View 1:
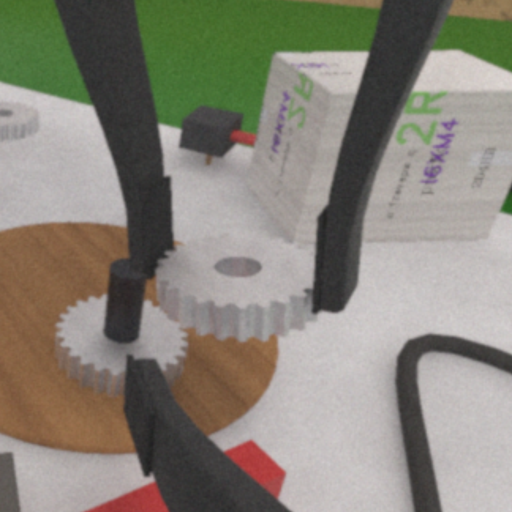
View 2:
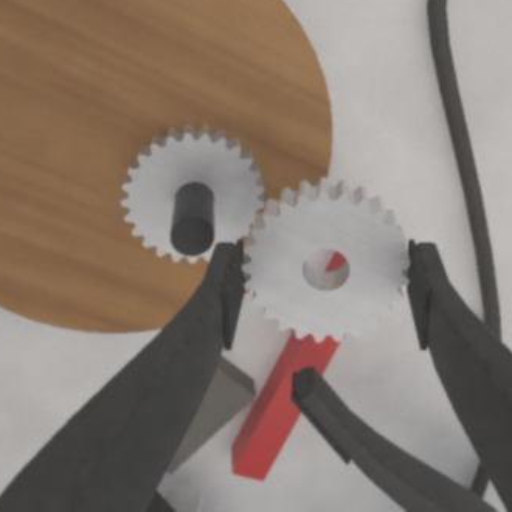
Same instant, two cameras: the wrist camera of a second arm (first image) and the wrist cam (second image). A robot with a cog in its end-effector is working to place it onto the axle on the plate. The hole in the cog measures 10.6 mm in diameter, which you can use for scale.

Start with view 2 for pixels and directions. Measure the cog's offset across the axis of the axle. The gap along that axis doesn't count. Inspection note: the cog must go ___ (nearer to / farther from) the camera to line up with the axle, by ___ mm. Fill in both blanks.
Nearer to, 7.4 mm
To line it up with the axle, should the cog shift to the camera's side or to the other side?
the camera's side
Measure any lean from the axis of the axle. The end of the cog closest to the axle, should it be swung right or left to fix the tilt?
It should be swung left.
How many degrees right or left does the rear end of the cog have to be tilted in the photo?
10.1° right.
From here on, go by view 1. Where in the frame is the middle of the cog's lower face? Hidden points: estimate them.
(237, 297)
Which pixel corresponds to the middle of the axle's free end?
(128, 268)
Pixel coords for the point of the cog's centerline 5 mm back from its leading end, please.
(237, 279)
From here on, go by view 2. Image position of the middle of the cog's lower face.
(326, 252)
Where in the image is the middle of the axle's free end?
(192, 236)
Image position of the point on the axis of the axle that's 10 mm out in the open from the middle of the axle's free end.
(191, 257)
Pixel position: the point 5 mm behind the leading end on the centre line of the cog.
(326, 262)
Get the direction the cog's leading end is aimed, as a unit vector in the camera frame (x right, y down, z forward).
[0.00, -0.30, 0.95]
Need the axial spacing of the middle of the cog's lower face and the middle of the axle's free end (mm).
5.8 mm
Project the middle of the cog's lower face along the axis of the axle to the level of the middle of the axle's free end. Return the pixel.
(322, 241)
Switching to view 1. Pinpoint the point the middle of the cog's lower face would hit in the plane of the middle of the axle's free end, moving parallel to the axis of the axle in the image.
(233, 317)
